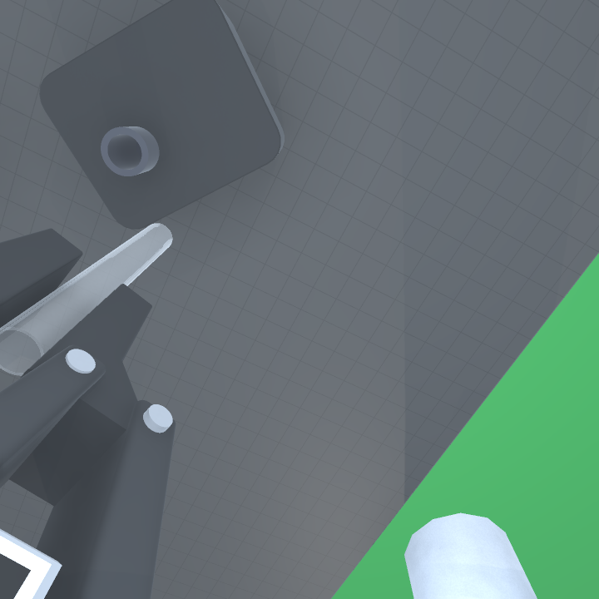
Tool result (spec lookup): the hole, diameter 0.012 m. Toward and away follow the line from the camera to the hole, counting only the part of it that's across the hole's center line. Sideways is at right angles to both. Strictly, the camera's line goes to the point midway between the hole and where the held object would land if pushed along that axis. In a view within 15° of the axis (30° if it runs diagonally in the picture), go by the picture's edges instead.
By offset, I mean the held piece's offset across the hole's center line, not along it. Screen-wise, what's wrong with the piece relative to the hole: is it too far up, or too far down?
It's too far down on the screen.
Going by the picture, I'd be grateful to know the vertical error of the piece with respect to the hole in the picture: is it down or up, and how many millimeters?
Down, 30.5 mm
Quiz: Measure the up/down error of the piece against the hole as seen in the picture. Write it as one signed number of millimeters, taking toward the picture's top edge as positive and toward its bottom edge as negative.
-30.5 mm
